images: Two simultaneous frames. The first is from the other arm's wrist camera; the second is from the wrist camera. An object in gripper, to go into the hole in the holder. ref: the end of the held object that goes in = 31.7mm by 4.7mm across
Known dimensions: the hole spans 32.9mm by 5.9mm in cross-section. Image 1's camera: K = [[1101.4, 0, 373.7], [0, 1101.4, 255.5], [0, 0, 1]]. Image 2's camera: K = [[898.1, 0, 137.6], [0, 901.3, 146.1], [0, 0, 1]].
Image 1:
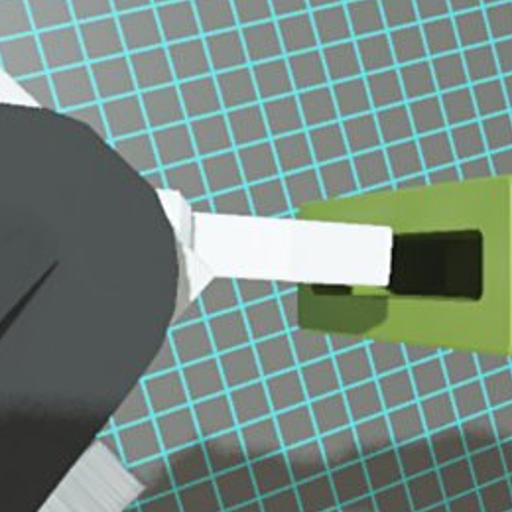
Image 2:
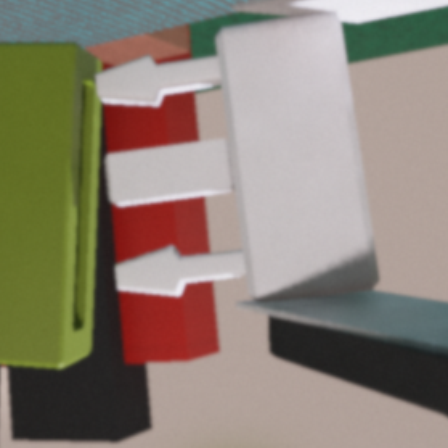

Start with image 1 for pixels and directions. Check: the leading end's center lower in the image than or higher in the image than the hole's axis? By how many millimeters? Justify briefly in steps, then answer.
Leading end at (339, 250), hole at (384, 266)
Gap along the axis ≈ 3.1 mm
Pushed straight in, it lands at (369, 250)
Its miss has a component of 15.1 px up in the image
Scale that way ≈ 10.81 px/mm
Offset = 15.1 / 10.81 = 1.4 mm
Final answer: 1.4 mm higher
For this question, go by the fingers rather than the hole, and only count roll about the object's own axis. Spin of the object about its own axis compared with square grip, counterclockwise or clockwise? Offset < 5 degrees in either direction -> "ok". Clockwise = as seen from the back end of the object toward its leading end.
clockwise
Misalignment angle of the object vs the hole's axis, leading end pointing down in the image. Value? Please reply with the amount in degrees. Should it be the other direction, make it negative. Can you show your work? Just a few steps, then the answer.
Leading end at (339, 250)
10 mm back along its center line: (232, 243)
If it were straight, that would be at (237, 248)
The difference has a component of 5.4 px up in the image
At about 11.24 px/mm, that's 5.4 / 11.24 = 0.5 mm
Its back end leans asin(0.5 / 10) = 3° that way, so its leading end points down in the image
Final answer: 3
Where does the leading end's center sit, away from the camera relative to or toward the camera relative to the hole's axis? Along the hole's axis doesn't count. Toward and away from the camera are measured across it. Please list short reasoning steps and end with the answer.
Image 1: leading end at (339, 250), hole at (384, 266)
Image 2: leading end at (110, 180), hole at (83, 203)
Let g be the gap along the axis, d the offset away from image 1's camera, and s the offset downward in image 1
s ≈ -1.4 mm
In image 1 it looks 4.2 mm out along the axis: 0.88 g + 0.47 d = 4.2
In image 2 it looks -3.1 mm across the axis (down is positive): -1.0 d - 0.03 s = -3.1
Solving: g = 3.1 mm, d = 3.1 mm
Final answer: away
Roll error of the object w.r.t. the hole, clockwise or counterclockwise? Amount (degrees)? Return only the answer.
3 degrees clockwise
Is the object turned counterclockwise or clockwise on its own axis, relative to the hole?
clockwise
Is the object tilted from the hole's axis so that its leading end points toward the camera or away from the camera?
toward
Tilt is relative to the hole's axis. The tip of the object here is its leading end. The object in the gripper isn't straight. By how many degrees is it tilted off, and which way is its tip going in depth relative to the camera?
9°, tip toward the camera
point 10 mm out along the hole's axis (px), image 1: (283, 265)
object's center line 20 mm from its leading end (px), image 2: (260, 161)
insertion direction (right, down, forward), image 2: [-0.98, -0.02, 0.22]
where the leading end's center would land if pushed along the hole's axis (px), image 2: (87, 180)
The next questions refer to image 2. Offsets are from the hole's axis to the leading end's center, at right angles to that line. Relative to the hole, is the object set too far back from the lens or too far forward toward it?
Too far back from the lens, 1.5 mm.
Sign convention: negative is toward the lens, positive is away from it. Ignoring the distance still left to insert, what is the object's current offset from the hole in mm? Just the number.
1.5
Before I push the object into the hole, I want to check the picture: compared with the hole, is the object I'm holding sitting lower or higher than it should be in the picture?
higher
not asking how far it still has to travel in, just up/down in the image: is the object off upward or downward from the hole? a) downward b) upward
b
